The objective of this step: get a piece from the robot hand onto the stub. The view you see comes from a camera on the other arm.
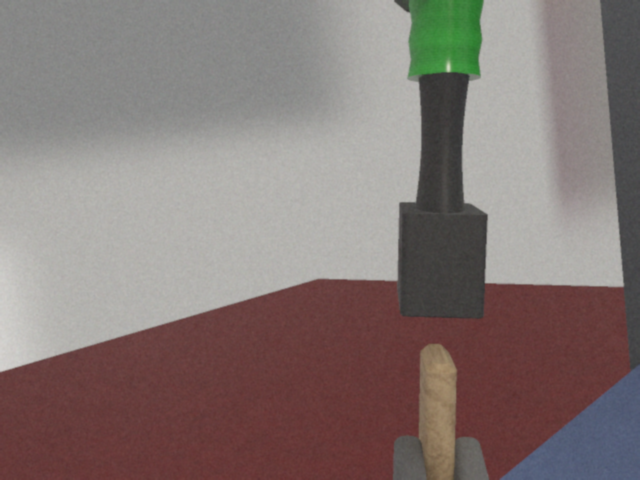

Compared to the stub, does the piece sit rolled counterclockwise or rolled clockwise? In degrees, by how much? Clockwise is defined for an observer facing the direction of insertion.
1° clockwise
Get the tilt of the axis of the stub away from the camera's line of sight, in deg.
74
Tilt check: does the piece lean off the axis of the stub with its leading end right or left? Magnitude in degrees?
1° left
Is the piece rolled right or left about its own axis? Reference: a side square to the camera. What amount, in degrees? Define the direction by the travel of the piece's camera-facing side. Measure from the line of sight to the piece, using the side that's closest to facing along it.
5° right
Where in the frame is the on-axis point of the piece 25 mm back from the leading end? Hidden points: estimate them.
(440, 163)
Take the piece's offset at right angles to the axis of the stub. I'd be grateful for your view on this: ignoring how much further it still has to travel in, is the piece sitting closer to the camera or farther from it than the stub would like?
farther
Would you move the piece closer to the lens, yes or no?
Yes
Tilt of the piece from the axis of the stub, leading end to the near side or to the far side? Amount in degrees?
1° to the far side
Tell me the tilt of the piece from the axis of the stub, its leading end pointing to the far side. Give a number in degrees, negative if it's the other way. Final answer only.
1
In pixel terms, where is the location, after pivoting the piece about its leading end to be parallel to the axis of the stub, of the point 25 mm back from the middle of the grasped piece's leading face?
(439, 163)
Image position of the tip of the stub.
(437, 353)
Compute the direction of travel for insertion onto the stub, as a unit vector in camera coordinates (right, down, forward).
[0.00, 0.99, 0.11]
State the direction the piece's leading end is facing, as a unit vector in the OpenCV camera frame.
[-0.01, 0.99, 0.14]
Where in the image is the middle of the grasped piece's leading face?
(436, 302)
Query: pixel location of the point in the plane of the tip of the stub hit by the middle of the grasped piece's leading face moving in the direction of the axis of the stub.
(435, 335)
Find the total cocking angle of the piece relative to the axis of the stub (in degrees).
1
